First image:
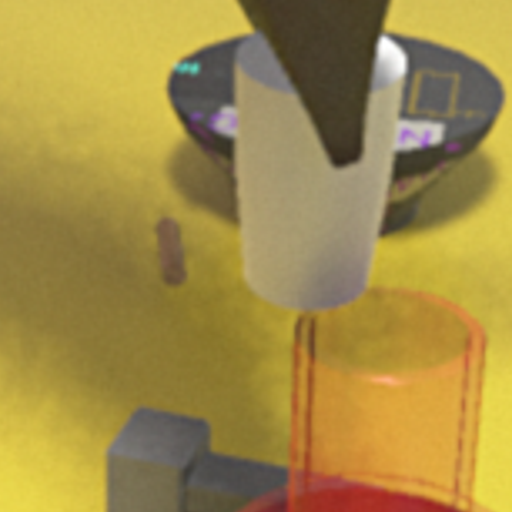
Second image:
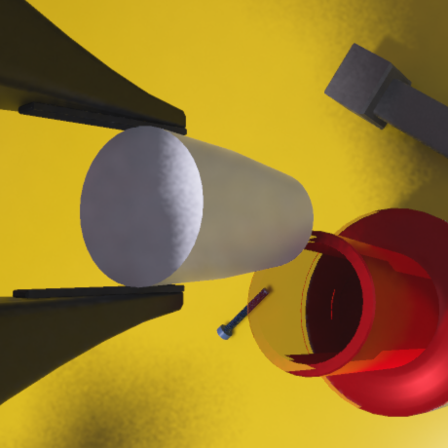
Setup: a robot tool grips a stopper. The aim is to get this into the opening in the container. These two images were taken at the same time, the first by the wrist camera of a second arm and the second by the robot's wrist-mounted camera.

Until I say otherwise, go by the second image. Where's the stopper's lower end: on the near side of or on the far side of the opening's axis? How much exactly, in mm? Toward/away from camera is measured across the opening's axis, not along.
Far side, 12 mm
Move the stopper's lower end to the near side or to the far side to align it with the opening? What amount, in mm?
Near side, 12 mm
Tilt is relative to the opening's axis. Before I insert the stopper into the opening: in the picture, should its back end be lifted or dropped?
Lifted
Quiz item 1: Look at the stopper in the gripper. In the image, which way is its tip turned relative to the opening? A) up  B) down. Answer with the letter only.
A
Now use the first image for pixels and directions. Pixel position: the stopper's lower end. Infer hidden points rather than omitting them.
(305, 275)
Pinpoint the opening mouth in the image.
(390, 330)
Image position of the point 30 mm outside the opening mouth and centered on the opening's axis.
(400, 167)
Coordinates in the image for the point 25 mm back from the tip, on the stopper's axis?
(314, 150)
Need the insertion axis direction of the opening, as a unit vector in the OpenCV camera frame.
[0.01, 0.91, 0.42]
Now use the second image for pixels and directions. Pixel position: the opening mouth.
(307, 302)
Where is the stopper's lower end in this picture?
(272, 219)
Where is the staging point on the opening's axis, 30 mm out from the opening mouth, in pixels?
(226, 295)
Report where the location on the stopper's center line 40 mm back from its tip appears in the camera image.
(147, 207)
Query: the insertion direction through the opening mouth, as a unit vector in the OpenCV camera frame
[0.44, 0.16, 0.88]
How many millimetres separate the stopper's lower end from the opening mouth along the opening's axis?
2 mm
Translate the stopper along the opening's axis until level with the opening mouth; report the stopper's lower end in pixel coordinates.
(276, 220)
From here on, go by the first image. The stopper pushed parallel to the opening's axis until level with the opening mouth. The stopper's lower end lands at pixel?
(305, 286)
